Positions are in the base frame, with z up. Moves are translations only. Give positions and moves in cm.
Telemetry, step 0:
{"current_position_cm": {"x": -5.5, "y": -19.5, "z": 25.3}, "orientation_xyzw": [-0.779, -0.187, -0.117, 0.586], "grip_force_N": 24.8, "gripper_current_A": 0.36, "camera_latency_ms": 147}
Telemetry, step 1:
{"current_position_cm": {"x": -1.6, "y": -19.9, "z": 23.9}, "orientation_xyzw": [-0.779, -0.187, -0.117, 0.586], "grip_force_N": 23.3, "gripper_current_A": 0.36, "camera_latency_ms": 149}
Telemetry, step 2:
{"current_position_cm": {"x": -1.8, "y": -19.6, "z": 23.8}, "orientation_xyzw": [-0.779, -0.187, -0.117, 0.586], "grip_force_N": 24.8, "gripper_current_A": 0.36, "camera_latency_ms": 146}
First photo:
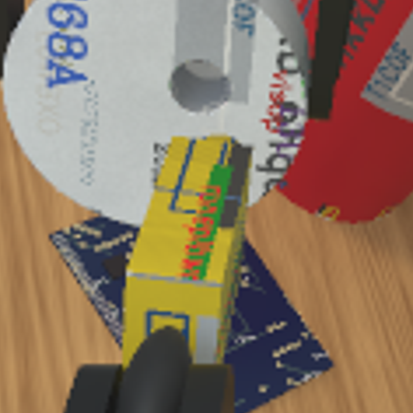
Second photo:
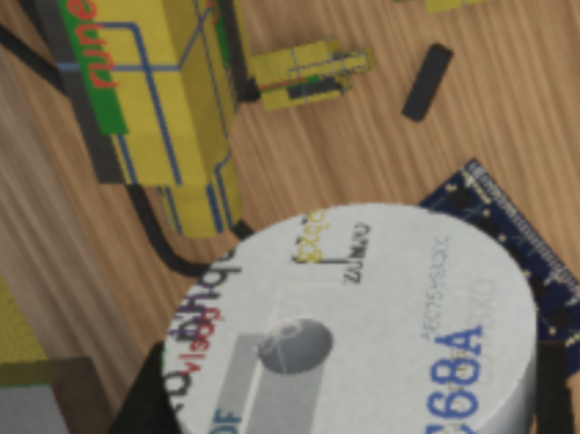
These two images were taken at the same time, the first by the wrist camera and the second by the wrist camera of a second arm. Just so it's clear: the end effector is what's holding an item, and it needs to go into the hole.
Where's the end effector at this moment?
{"x": -1.8, "y": -19.6, "z": 23.8}
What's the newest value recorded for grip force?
24.8 N
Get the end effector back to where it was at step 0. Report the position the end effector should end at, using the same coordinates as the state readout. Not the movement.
{"x": -5.5, "y": -19.5, "z": 25.3}
